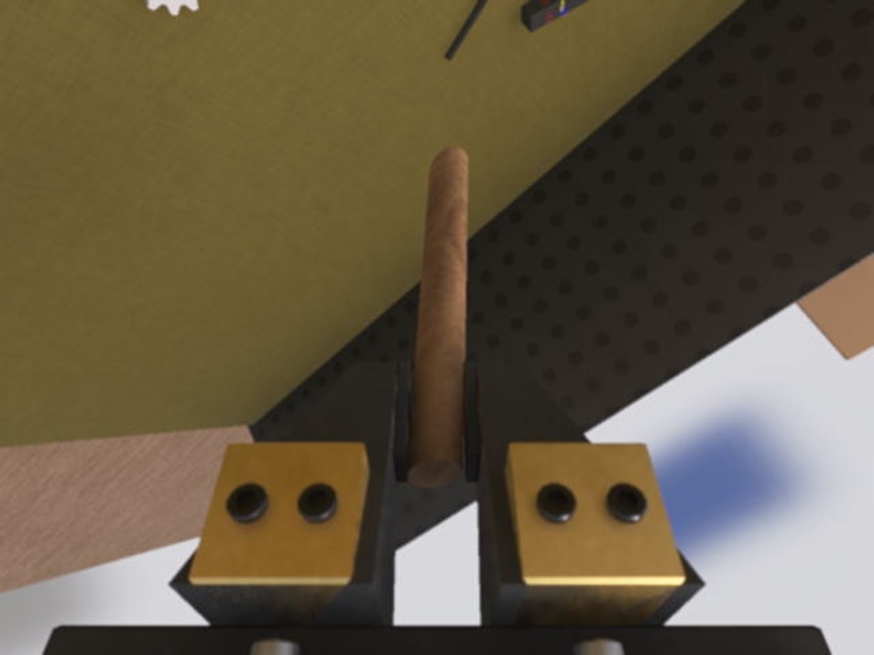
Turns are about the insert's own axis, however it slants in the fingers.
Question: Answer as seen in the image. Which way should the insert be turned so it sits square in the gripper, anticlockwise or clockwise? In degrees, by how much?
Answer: Anticlockwise, 17 degrees

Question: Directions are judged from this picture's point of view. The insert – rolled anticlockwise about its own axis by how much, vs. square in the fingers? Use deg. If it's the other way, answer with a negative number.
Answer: -17
